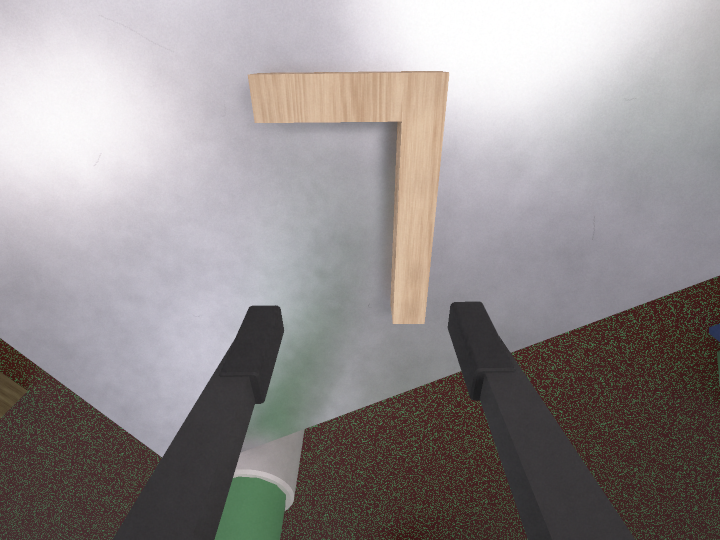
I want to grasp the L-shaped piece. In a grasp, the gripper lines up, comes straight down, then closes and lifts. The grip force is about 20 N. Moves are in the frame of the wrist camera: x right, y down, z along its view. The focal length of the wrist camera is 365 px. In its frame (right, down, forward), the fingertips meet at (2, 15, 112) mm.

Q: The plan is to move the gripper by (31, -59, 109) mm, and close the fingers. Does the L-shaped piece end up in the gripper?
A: Yes

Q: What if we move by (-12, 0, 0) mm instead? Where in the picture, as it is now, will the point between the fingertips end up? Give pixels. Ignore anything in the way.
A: (324, 317)

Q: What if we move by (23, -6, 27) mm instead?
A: (425, 293)
